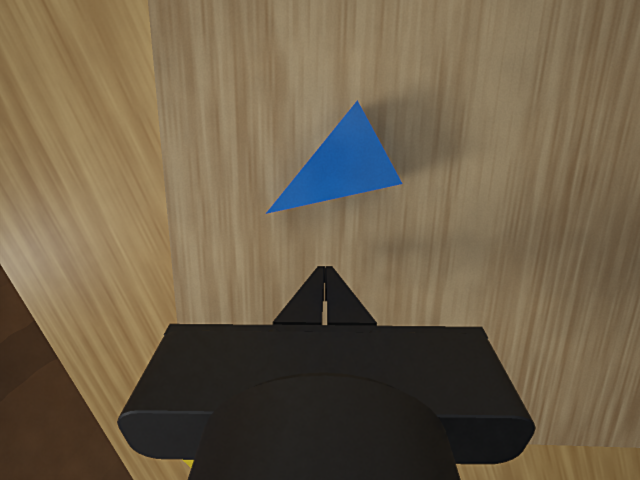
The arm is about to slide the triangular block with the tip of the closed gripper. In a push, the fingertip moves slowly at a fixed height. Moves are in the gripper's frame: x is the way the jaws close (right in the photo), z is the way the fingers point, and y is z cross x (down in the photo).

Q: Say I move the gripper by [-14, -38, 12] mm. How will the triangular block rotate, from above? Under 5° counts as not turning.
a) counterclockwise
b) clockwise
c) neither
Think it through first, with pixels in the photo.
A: The push goes from [325, 271] to [295, 187].
In the photo, it goes mostly up.
The center of mass is at [339, 167].
The push's line passes left of the center of mass.
Pushing up, left of the center of mass, turns it clockwise.
Answer: b
